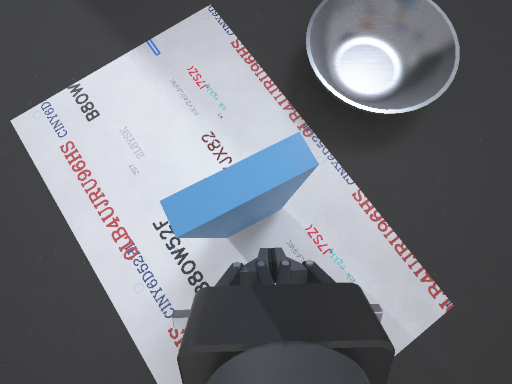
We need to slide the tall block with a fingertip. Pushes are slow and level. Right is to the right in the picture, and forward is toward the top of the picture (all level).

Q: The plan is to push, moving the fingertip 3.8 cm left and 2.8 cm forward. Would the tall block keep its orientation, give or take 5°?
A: No

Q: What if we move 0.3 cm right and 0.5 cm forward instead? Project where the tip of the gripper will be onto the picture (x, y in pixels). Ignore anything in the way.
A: (275, 252)

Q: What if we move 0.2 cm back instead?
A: (270, 261)

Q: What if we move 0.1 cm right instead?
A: (272, 258)

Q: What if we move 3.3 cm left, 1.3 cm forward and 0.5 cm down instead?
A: (225, 240)

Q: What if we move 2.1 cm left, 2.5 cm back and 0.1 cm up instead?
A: (240, 296)
